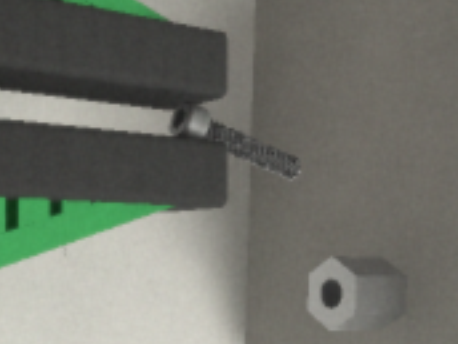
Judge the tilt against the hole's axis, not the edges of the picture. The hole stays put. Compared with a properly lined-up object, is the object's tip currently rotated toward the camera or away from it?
The tip is rotated 5° toward the camera.
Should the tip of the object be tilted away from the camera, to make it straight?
Yes
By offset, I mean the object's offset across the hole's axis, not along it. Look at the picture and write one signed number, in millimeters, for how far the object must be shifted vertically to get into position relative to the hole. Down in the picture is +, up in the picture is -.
+15.8 mm
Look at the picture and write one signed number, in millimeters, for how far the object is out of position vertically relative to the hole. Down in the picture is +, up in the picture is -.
-15.8 mm
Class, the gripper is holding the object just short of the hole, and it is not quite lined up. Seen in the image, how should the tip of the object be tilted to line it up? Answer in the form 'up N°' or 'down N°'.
up 14°
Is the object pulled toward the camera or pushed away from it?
pulled
